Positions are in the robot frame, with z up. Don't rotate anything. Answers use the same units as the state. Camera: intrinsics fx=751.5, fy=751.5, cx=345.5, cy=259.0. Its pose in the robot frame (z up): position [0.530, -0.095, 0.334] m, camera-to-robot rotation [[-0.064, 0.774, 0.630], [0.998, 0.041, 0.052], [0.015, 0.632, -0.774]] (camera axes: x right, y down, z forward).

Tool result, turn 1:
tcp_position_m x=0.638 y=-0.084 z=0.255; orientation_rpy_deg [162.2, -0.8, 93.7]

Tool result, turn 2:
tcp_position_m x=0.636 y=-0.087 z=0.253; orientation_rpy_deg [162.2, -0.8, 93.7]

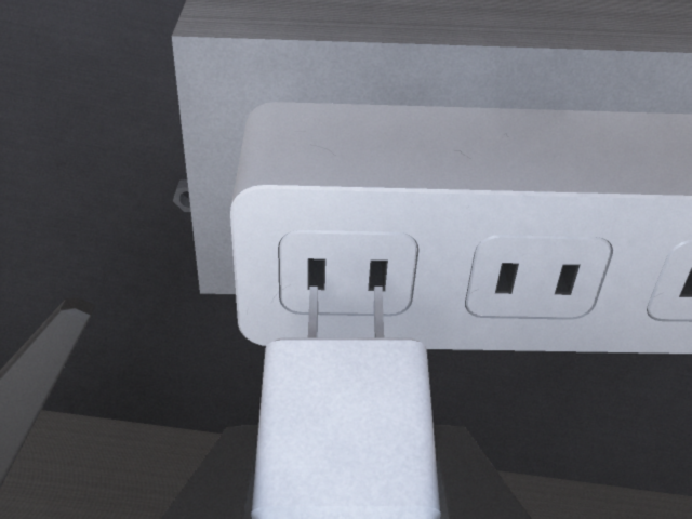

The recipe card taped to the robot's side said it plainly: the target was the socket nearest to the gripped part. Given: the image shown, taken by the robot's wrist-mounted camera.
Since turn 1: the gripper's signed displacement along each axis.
x=-0.002 y=-0.003 z=-0.002
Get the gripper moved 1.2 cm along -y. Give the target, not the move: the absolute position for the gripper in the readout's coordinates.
x=0.636 y=-0.099 z=0.253
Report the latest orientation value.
[162.2, -0.8, 93.7]
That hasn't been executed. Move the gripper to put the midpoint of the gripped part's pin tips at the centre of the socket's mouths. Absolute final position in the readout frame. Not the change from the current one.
x=0.636 y=-0.087 z=0.246
